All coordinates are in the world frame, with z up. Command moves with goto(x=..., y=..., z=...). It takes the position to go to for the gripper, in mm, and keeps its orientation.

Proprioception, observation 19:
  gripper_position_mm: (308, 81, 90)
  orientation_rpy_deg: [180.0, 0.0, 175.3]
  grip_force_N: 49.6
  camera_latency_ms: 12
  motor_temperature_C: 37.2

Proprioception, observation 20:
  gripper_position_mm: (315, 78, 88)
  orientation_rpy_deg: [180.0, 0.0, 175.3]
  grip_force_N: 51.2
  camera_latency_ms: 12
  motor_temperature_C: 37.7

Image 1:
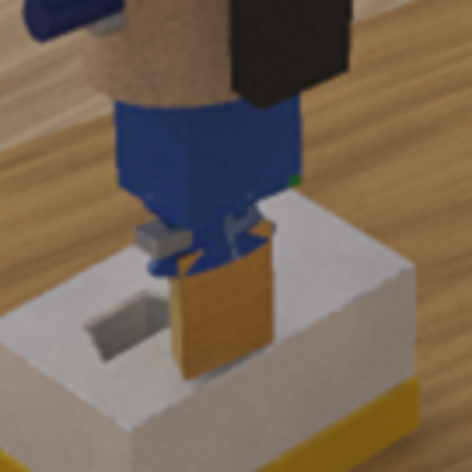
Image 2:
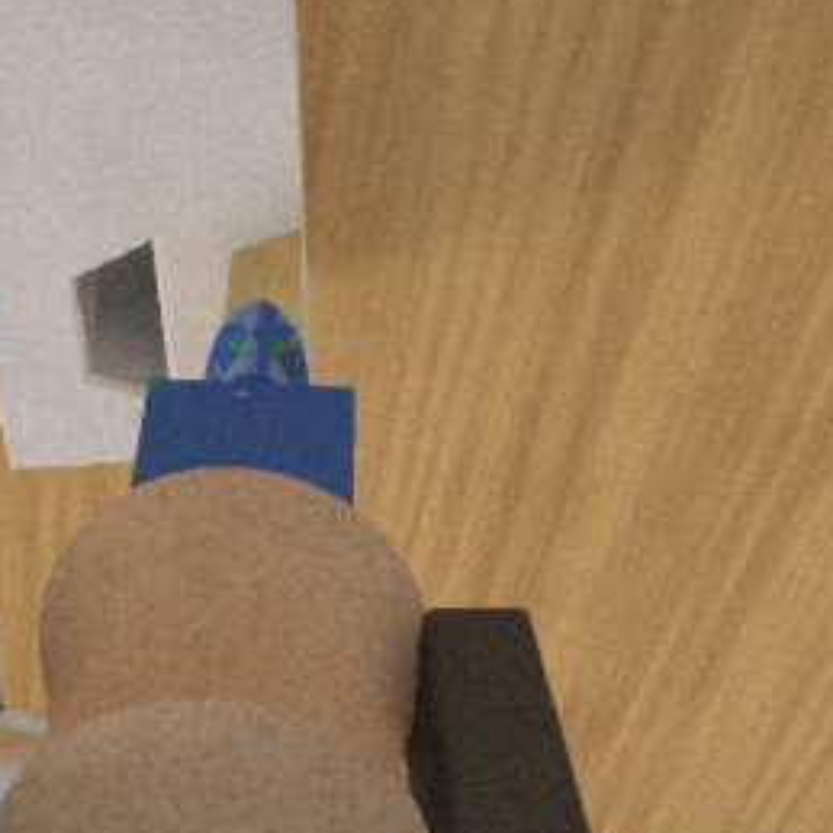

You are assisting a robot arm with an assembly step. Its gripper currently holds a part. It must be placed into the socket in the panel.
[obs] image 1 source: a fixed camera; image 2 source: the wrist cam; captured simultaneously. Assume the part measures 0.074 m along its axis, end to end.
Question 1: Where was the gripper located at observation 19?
(308, 81, 90)
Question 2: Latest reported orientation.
[180.0, 0.0, 175.3]
